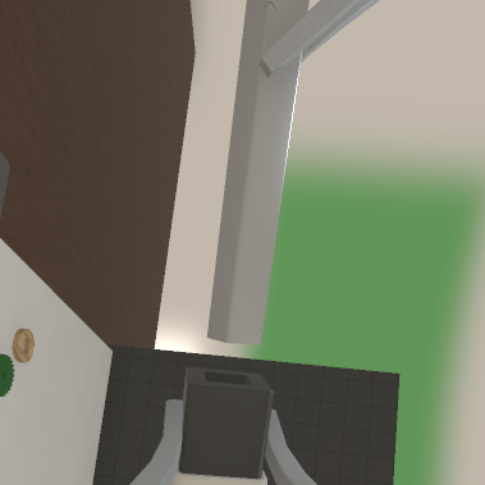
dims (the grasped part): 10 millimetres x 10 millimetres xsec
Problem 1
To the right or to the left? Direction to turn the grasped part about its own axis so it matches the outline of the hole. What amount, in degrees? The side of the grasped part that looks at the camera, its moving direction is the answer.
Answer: left, 24°

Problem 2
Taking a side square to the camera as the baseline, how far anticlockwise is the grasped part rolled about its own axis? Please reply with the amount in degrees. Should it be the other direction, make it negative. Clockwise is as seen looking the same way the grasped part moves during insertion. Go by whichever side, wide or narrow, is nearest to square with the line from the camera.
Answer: 32

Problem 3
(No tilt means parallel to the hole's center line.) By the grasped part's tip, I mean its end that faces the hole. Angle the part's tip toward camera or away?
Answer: away

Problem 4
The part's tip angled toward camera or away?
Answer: toward

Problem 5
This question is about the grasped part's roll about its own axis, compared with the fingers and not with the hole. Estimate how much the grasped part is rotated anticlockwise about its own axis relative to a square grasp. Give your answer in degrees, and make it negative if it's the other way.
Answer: 21

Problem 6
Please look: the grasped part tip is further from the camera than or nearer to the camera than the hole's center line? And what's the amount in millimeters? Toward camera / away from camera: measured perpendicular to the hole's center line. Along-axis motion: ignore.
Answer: further, 4.2 mm

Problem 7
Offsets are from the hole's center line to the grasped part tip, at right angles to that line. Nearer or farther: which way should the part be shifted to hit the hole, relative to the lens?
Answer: Nearer

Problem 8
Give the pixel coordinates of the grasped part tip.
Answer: (233, 341)

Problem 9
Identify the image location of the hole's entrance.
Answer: (227, 378)

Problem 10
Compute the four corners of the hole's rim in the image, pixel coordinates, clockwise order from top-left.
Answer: (203, 371), (246, 375), (253, 385), (206, 381)

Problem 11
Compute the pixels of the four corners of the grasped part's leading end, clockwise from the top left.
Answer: (205, 337), (239, 339), (262, 345), (226, 343)

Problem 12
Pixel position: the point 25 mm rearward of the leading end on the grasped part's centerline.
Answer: (247, 233)

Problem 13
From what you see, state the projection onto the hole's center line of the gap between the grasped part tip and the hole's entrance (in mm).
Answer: 8.4 mm

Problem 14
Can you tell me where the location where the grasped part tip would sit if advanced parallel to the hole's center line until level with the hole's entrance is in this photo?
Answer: (229, 374)

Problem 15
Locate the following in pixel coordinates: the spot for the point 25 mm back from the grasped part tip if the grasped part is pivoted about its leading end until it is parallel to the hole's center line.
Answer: (246, 233)
